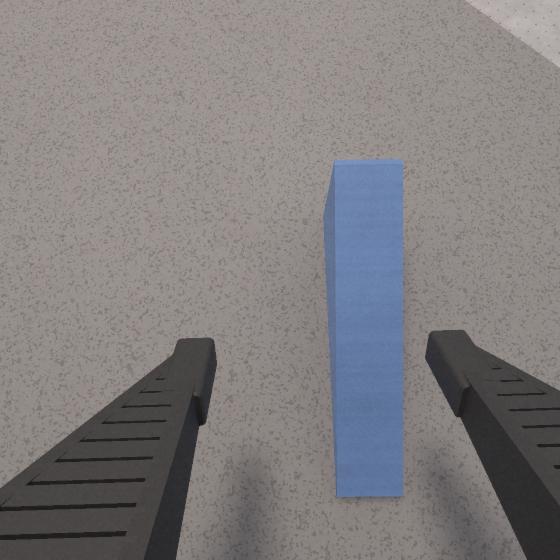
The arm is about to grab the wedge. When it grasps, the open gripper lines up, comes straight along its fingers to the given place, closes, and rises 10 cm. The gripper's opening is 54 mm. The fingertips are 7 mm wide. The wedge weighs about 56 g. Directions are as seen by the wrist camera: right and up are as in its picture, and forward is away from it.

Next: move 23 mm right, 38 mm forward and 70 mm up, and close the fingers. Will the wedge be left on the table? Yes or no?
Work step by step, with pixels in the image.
Open fingertips: [299, 132] and [454, 127]
Their height above the table: 46 mm
Way in: clear.
Between the pads: nothing. They close 6 mm to the side of it.
Answer: Yes

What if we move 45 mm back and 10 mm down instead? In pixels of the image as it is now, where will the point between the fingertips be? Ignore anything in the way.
[352, 469]
